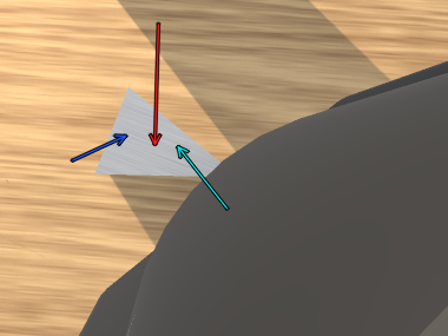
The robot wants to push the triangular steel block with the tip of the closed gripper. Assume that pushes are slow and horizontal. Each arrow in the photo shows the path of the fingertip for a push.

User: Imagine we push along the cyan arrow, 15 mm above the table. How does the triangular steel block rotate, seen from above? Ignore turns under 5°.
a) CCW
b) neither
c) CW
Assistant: a
